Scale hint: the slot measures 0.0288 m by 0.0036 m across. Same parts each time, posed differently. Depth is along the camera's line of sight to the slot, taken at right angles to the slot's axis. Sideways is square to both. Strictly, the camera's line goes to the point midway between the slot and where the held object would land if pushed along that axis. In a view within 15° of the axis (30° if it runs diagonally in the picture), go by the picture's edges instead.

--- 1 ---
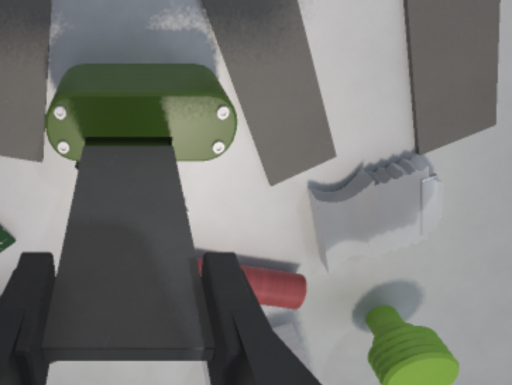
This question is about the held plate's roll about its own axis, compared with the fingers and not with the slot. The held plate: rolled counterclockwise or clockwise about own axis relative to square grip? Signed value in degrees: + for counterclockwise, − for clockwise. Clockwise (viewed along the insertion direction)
0

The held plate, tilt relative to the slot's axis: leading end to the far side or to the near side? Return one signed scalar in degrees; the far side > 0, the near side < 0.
0

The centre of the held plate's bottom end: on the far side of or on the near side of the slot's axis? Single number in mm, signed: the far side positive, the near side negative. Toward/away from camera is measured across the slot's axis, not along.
0.0

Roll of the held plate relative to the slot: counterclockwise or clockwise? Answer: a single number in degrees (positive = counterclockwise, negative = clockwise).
0

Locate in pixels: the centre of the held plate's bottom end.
(128, 150)

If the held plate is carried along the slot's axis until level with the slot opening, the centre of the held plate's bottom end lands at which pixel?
(128, 142)

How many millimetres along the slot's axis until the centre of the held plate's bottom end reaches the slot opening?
7.1 mm

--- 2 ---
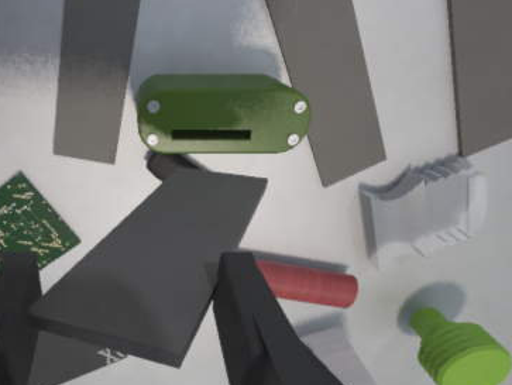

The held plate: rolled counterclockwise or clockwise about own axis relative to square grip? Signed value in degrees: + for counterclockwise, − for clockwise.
0

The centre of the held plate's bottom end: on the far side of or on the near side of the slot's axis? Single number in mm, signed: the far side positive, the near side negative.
+4.3

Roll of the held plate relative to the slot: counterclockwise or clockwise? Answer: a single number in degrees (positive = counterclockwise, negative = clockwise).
0

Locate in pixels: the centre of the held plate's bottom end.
(221, 177)

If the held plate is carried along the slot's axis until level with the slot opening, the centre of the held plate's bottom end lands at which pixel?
(208, 151)

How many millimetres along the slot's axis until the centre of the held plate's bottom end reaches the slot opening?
29.2 mm

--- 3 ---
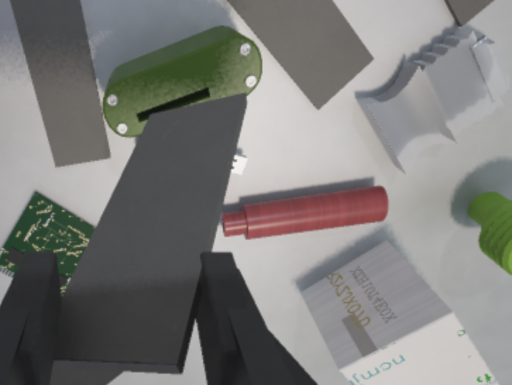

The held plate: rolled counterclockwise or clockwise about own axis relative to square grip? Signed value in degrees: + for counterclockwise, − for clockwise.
+22

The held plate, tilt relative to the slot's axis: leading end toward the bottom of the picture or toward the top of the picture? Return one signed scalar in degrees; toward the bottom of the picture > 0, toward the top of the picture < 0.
-15

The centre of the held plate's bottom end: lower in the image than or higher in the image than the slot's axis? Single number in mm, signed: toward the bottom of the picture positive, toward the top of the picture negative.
-9.5

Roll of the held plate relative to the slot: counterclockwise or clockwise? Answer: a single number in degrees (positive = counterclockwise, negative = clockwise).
-1

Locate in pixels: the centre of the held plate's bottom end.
(197, 108)

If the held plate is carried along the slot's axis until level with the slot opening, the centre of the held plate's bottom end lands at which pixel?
(184, 78)

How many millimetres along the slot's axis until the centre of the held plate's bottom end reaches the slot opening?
Unclear from nearly end-on: about 33 to 53 mm. A side view would help.

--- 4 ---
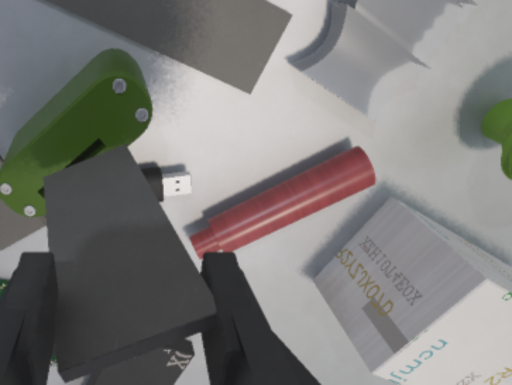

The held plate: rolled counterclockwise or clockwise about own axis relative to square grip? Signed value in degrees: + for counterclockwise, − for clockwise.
+19

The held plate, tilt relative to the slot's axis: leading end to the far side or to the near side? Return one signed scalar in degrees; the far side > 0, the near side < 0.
+4

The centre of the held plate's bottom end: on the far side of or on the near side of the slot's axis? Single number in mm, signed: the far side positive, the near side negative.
-5.4

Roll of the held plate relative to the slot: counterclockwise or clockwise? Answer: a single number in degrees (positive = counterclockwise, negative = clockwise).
-21

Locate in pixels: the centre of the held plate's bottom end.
(86, 164)

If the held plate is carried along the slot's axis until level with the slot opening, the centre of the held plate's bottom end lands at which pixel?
(86, 156)

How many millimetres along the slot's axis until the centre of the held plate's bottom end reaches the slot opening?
7.5 mm

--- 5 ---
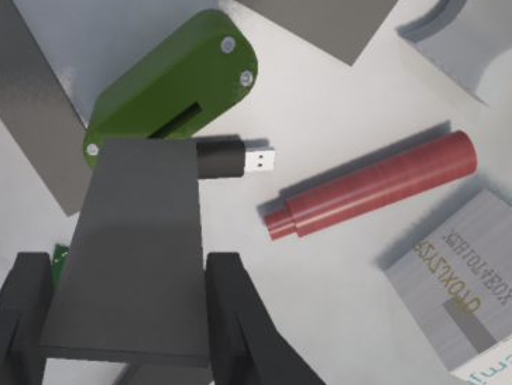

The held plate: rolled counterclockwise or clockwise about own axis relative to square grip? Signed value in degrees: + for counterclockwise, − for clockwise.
0

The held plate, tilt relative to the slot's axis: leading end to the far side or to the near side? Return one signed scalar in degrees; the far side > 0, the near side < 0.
-1

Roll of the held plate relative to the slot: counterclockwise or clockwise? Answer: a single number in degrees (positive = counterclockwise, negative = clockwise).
-38

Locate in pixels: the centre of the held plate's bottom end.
(149, 143)

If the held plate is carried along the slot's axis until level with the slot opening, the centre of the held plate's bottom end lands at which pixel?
(149, 133)

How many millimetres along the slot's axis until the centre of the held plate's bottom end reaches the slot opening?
8.4 mm

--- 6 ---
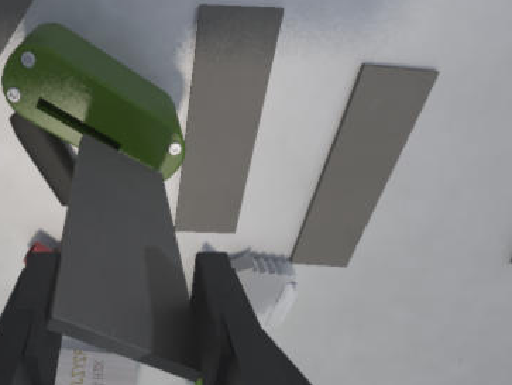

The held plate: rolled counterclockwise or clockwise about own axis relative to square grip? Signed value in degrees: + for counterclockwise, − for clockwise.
-28

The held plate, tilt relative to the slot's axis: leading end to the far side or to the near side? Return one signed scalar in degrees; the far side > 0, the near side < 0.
+2

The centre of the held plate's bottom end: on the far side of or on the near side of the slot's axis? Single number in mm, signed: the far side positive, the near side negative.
+5.9

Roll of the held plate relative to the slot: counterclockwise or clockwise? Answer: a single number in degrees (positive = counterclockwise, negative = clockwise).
+2

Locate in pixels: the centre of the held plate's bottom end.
(122, 158)

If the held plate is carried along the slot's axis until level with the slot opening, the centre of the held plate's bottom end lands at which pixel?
(122, 152)

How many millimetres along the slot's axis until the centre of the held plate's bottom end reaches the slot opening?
5.2 mm
